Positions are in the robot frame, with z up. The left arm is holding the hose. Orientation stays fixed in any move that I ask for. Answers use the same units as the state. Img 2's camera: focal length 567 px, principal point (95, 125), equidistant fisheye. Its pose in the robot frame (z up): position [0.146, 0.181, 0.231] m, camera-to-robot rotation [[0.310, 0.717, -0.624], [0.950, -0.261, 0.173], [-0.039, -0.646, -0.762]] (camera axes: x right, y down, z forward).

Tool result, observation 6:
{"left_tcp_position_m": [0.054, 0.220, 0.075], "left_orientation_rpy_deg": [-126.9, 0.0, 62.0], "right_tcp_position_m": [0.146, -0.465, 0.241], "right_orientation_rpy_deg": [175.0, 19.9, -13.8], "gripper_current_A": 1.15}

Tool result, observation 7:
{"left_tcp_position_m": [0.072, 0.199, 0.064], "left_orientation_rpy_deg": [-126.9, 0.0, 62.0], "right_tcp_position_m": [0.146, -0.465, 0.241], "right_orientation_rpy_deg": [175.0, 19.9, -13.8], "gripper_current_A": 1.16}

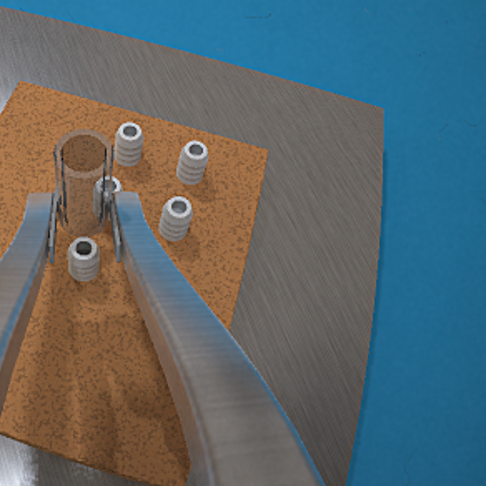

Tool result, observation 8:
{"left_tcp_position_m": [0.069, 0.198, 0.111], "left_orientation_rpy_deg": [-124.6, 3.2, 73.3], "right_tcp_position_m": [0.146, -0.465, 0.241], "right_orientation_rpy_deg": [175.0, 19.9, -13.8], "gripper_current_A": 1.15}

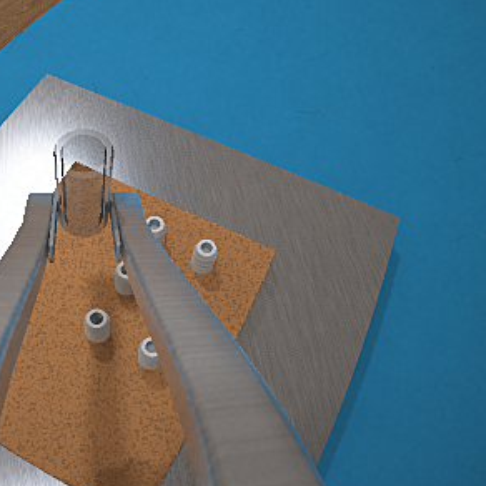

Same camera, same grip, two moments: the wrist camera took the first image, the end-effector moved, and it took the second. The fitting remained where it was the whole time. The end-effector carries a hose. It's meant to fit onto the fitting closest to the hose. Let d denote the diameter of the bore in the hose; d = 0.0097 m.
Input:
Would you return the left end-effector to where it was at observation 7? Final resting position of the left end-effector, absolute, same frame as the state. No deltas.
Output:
[0.072, 0.199, 0.064]
